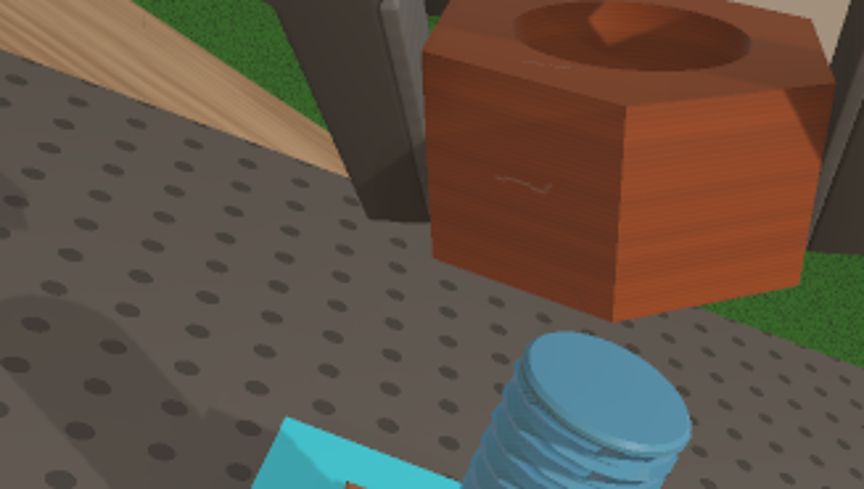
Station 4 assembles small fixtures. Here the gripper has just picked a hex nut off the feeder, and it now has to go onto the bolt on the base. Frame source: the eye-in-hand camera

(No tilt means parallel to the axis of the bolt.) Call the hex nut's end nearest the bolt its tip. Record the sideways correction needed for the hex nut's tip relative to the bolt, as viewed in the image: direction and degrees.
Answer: Left, 21°
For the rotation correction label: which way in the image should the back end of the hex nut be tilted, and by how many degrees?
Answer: Right, 21°
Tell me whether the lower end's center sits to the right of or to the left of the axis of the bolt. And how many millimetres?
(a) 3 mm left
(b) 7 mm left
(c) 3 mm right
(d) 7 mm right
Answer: b
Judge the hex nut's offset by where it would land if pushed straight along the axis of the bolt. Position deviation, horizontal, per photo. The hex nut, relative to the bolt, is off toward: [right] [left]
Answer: Left
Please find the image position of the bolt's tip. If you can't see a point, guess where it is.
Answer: (610, 386)
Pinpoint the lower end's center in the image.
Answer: (619, 229)
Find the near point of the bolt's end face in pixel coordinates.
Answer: (592, 427)
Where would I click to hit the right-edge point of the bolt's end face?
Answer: (687, 426)
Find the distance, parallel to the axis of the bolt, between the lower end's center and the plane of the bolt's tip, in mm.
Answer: 18 mm
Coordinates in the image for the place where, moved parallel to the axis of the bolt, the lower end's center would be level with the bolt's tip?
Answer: (556, 359)
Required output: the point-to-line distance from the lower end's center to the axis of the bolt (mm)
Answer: 7
